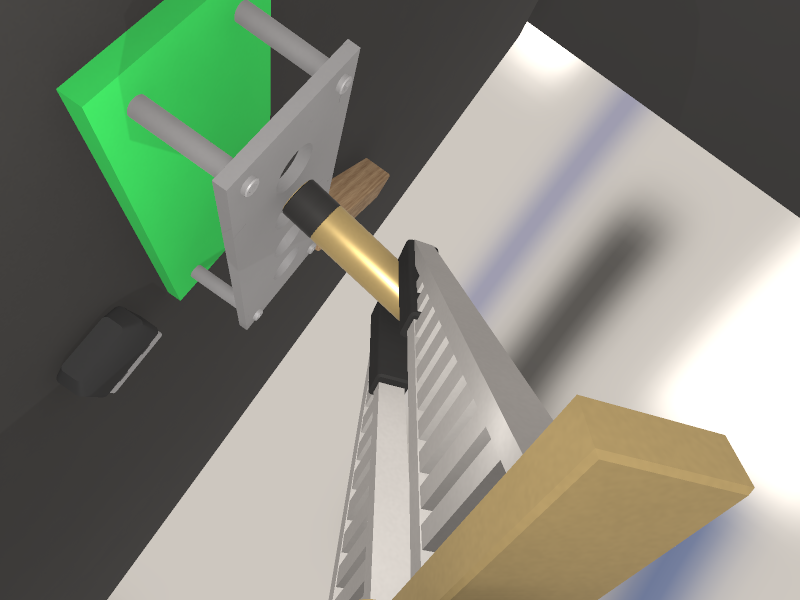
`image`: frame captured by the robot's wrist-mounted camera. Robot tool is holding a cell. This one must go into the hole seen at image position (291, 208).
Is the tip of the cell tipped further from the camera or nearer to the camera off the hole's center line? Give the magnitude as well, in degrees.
5° nearer
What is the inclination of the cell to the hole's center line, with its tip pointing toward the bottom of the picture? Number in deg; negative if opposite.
-8
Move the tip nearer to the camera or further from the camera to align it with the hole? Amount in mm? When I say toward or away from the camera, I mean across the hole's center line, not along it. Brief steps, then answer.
Tip at [296, 195], hole at [291, 208]
Gap along the axis ≈ 2.8 mm
Pushed straight in, it lands at [286, 188]
Its miss has a component of 15.4 px nearer to the camera
Scale that way ≈ 1.04 px/mm
Offset = 15.4 / 1.04 = 14.8 mm
Final answer: 14.8 mm further
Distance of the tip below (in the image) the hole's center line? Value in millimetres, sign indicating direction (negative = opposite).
-3.4
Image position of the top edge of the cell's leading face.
[311, 179]
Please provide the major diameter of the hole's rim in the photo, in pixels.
52
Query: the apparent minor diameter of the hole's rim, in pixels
12
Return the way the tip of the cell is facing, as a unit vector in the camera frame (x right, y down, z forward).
[-0.73, -0.68, -0.11]
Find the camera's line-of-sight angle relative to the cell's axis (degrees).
81
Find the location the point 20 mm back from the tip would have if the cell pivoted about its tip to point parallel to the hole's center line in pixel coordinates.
[367, 245]
